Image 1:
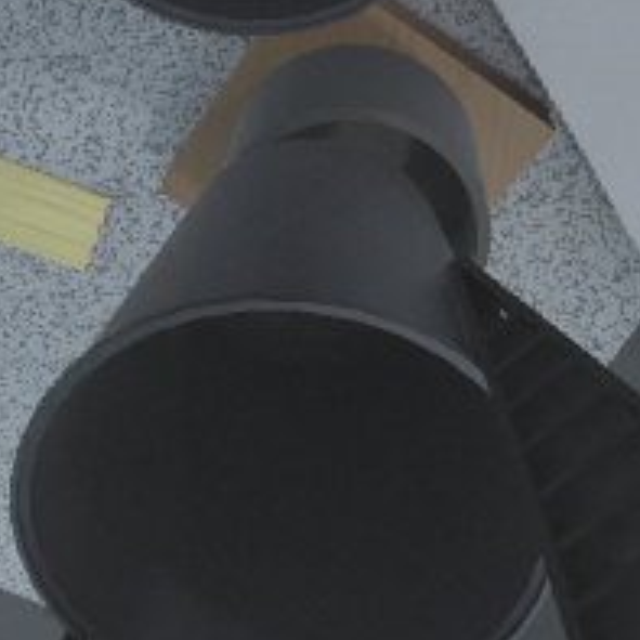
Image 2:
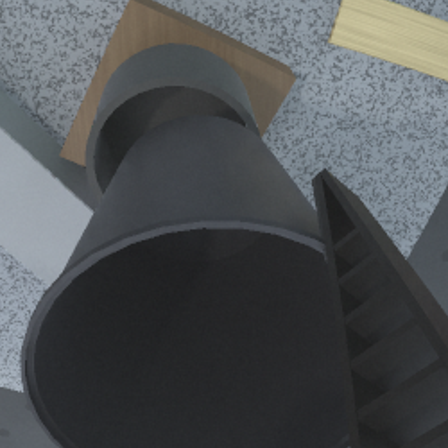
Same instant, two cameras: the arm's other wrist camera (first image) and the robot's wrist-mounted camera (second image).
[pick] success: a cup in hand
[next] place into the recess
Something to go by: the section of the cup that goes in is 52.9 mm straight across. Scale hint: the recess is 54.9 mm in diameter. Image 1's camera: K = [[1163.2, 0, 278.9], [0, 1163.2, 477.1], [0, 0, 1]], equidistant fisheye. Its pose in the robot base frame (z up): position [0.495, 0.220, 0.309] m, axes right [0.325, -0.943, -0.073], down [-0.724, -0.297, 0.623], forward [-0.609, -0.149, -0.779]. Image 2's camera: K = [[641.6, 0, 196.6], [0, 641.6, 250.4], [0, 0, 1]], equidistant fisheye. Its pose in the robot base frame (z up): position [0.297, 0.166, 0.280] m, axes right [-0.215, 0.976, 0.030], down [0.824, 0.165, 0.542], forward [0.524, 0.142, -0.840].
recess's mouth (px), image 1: (350, 238)
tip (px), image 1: (313, 259)
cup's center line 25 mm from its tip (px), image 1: (306, 323)
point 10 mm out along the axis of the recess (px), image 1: (349, 259)
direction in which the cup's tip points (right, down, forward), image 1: [0.07, -0.62, 0.78]
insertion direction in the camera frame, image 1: [0.07, -0.62, 0.78]
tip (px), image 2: (199, 193)
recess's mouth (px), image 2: (174, 163)
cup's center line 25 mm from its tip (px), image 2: (202, 234)
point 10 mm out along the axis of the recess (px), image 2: (174, 176)
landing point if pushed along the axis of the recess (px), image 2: (197, 169)
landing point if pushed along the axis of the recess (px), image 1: (316, 222)

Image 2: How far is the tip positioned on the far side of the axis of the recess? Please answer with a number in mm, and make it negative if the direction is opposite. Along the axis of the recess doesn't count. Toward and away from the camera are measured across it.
+3

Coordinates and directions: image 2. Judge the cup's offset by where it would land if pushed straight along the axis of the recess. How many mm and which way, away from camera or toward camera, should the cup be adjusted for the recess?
3 mm toward the camera.

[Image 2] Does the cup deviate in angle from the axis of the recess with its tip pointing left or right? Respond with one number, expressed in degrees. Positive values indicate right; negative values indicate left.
0

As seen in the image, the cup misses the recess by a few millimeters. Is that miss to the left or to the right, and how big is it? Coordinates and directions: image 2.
To the right, 8 mm

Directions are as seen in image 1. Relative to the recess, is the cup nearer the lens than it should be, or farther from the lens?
Nearer

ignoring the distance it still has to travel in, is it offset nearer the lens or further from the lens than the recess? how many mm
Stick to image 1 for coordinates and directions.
nearer the lens, 3 mm

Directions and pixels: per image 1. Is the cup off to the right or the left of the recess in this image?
The left
